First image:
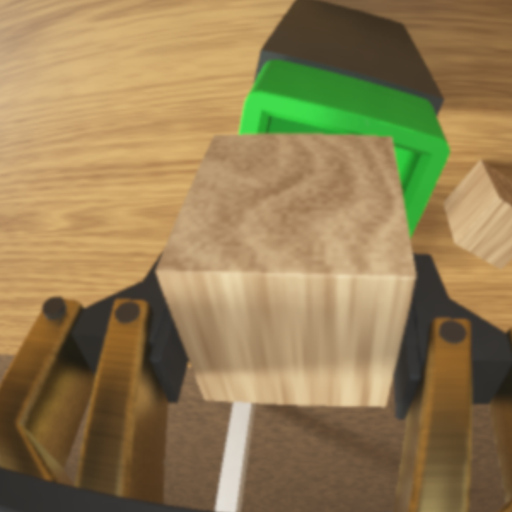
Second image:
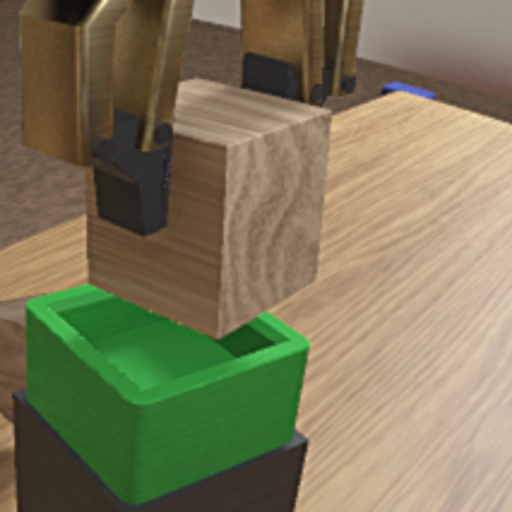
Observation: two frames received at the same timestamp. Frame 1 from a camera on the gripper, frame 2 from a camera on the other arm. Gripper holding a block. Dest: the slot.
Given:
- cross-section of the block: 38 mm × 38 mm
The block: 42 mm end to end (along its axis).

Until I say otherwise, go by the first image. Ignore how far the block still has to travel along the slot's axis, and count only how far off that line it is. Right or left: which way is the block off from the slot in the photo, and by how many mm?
Left, 5.7 mm
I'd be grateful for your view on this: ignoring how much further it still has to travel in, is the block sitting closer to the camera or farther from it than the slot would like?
closer
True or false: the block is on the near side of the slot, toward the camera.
True
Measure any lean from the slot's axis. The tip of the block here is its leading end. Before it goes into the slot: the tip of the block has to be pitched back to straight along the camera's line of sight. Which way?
Away from the lens
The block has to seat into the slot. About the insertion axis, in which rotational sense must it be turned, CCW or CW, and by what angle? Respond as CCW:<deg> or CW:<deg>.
CW:14
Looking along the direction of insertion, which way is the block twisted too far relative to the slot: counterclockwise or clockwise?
counterclockwise
